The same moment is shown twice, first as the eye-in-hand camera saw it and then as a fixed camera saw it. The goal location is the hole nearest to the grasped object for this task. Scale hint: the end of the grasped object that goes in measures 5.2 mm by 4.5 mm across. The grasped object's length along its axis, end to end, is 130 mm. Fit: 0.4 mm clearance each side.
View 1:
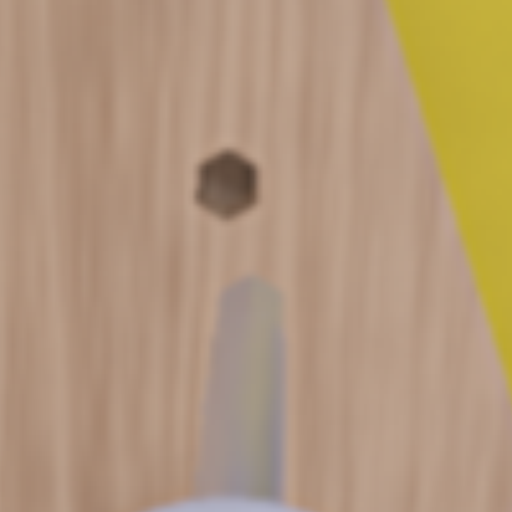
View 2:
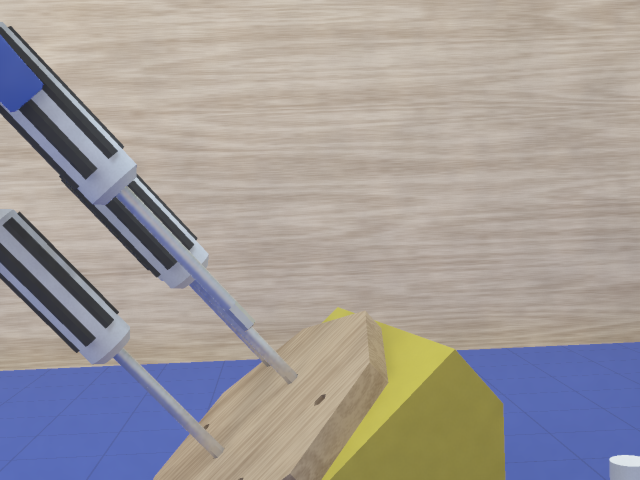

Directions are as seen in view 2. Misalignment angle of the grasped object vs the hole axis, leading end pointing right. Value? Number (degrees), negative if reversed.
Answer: 0

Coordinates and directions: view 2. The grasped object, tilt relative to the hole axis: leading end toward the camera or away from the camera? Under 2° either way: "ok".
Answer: ok

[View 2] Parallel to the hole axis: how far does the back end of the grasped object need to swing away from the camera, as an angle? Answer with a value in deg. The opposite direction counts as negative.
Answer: -1

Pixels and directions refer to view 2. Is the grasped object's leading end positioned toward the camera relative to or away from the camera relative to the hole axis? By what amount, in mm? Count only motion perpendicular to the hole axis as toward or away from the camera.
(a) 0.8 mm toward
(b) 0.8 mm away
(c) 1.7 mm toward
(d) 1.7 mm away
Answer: c

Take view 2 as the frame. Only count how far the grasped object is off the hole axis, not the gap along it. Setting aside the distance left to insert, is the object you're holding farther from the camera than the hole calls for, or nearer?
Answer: Nearer
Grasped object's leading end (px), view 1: (251, 309)
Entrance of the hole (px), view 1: (227, 185)
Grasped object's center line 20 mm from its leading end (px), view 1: (245, 396)
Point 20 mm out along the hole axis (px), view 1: (227, 245)
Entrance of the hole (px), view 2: (319, 399)
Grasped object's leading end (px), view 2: (250, 326)
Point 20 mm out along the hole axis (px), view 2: (282, 360)
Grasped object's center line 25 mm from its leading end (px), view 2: (200, 274)
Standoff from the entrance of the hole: 37.2 mm
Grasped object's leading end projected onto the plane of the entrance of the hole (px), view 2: (321, 401)
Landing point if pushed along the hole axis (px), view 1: (247, 186)

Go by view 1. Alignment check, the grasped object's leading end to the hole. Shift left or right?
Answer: Left

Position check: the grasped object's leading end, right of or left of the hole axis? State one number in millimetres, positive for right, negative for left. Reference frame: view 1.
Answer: 1.7
